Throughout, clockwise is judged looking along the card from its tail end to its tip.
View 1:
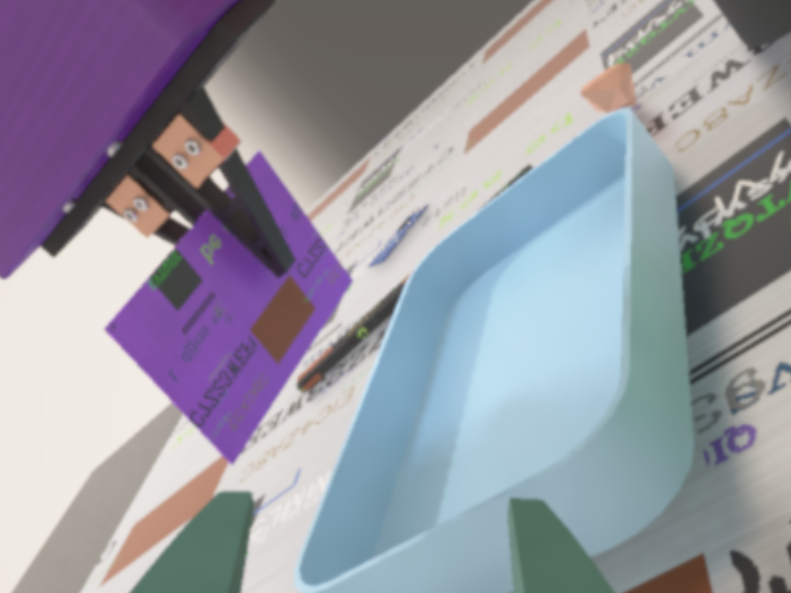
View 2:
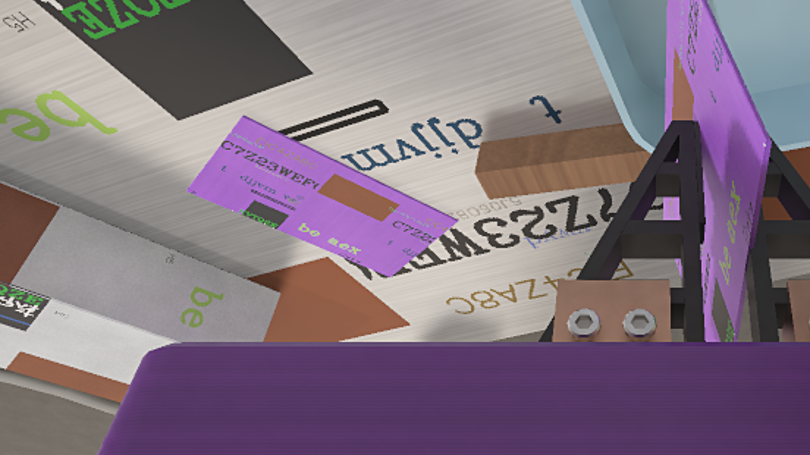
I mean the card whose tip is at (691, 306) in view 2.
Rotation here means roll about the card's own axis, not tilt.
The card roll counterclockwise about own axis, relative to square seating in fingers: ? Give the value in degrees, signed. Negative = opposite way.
13.0

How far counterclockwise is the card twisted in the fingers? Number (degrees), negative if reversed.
13.0
